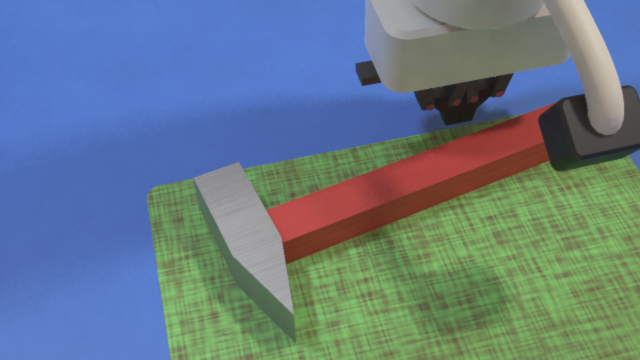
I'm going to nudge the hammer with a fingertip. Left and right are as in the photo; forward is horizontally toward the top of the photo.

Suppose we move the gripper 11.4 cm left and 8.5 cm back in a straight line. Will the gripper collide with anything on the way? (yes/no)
yes
